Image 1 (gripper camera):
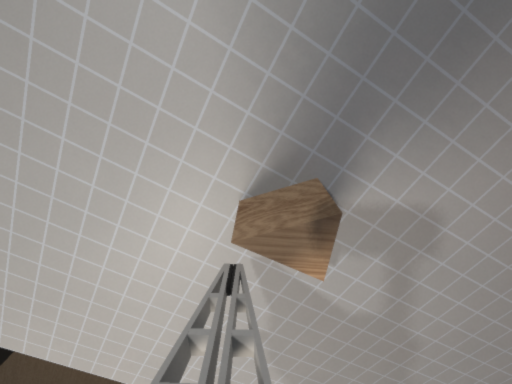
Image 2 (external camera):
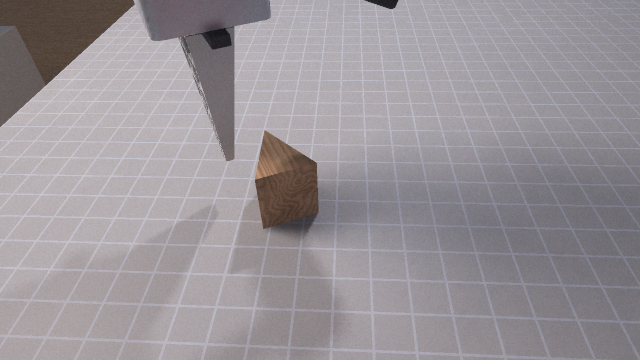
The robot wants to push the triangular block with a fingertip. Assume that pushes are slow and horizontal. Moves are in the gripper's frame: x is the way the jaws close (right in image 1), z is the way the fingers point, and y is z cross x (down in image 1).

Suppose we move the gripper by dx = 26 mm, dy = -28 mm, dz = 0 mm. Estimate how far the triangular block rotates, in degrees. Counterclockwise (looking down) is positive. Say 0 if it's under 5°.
-21
